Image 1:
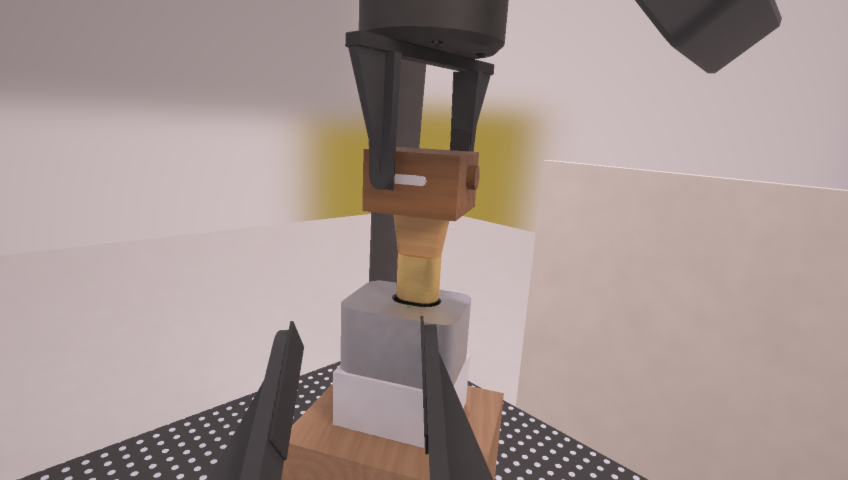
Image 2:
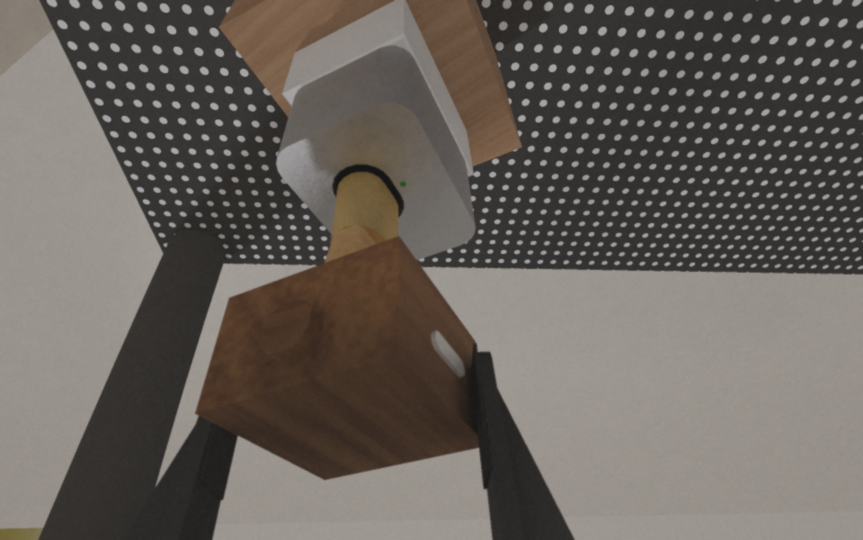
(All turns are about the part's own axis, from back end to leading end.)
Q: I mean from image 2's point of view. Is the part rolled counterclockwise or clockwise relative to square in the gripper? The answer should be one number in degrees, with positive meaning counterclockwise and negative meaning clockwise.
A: 24
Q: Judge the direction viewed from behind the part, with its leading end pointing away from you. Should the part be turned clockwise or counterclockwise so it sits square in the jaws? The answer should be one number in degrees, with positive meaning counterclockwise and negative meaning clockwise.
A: -24
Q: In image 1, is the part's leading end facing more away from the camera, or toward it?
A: Away
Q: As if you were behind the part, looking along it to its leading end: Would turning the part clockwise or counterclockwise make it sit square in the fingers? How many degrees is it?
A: Clockwise, 24°
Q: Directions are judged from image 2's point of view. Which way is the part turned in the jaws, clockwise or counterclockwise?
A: Counterclockwise
